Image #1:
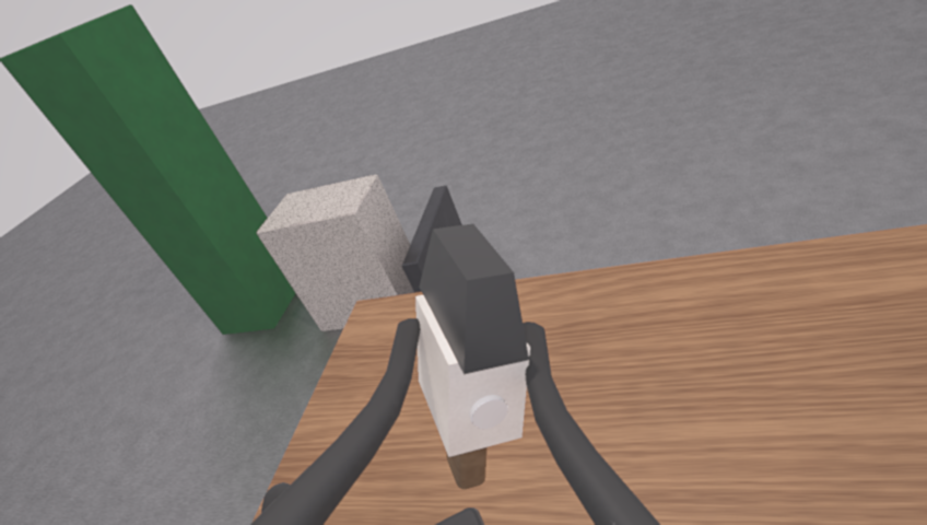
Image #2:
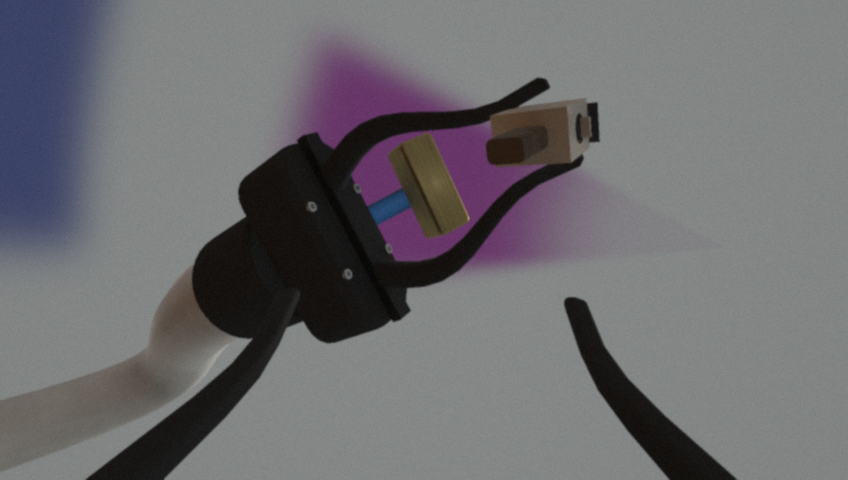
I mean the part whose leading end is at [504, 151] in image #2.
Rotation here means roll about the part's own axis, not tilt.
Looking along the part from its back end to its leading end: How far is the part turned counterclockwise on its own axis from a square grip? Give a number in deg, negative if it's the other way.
21
